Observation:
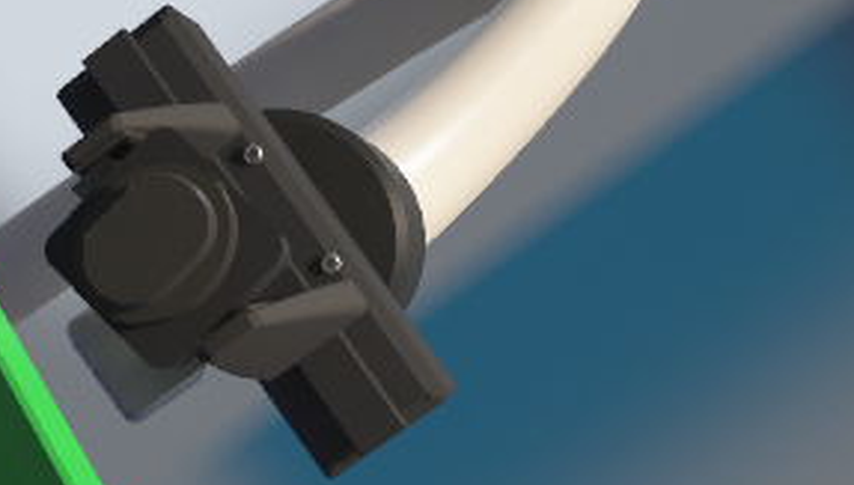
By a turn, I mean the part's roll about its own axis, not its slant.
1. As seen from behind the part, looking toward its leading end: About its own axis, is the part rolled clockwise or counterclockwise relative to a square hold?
clockwise

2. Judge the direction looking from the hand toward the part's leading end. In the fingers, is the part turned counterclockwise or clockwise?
clockwise

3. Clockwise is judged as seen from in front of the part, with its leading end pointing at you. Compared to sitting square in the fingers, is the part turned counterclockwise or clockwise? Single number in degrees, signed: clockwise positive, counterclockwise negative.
-9.3

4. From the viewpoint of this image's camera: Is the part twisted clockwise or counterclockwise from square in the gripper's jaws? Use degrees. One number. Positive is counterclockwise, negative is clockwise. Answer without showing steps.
9.3
